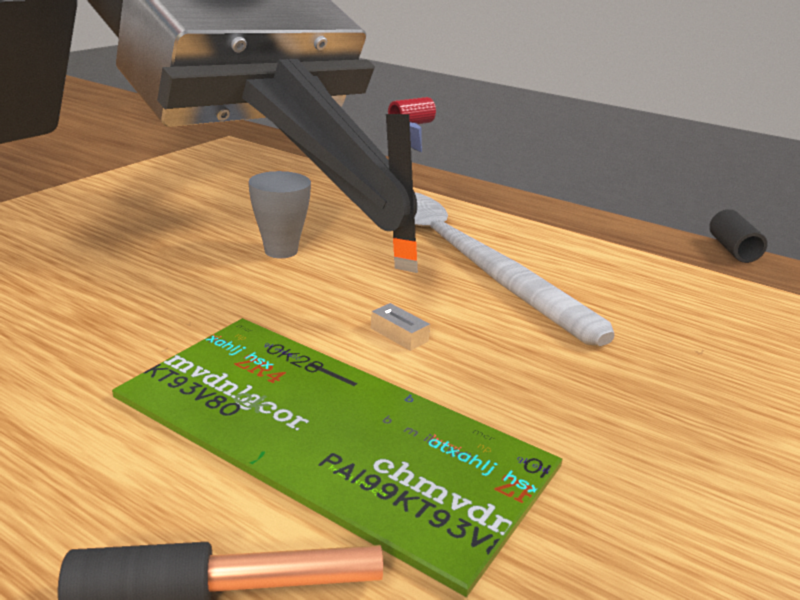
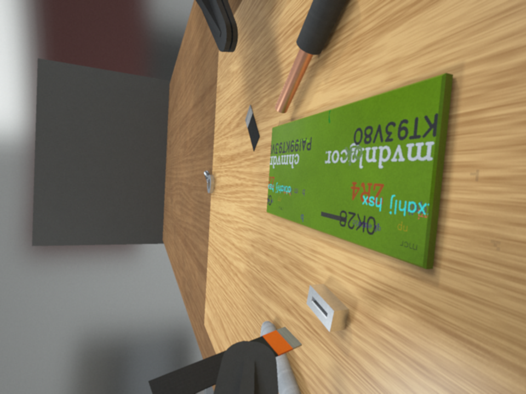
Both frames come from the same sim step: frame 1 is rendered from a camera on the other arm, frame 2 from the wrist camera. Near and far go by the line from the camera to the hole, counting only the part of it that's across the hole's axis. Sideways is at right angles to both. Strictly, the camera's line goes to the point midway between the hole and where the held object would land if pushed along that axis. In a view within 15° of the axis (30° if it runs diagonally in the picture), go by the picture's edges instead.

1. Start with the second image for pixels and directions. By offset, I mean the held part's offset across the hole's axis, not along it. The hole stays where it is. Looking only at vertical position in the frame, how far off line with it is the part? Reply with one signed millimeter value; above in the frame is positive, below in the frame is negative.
-8.6 mm

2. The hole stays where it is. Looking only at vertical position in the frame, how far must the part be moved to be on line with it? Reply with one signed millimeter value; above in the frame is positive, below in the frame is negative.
+8.6 mm

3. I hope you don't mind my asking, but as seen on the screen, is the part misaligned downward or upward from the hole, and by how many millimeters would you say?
Downward, 8.6 mm

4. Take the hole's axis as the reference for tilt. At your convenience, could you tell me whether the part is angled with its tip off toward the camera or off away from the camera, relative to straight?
Away

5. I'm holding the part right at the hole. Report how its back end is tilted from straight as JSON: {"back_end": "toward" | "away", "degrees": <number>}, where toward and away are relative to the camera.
{"back_end": "toward", "degrees": 8}

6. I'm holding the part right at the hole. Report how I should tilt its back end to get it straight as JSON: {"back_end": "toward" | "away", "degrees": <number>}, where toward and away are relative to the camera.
{"back_end": "away", "degrees": 8}

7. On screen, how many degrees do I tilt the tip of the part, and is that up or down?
11°, down

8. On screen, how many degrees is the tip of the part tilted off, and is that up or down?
11°, up
